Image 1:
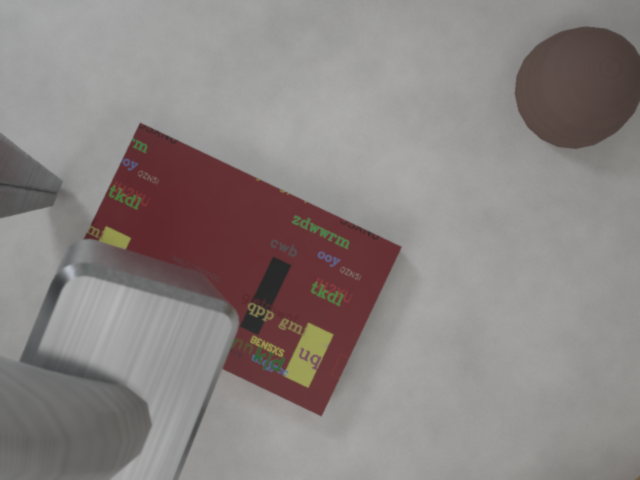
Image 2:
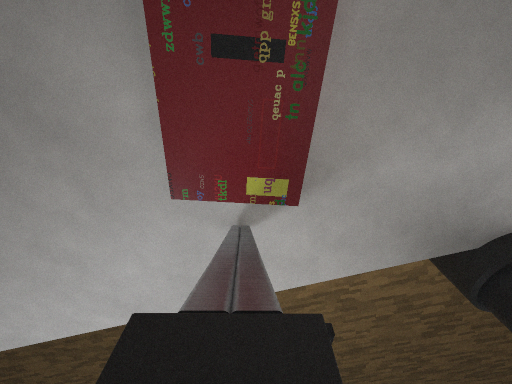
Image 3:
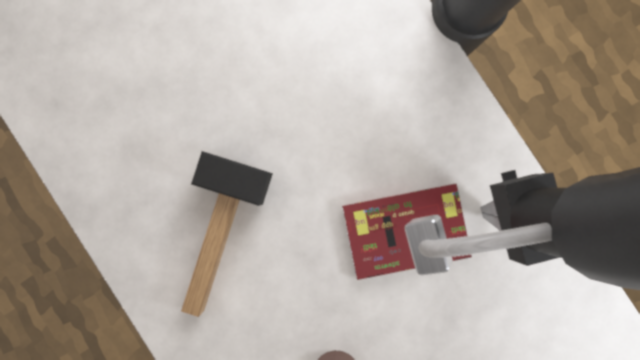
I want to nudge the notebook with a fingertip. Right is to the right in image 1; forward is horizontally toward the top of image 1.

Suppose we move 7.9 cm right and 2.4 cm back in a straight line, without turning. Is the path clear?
No
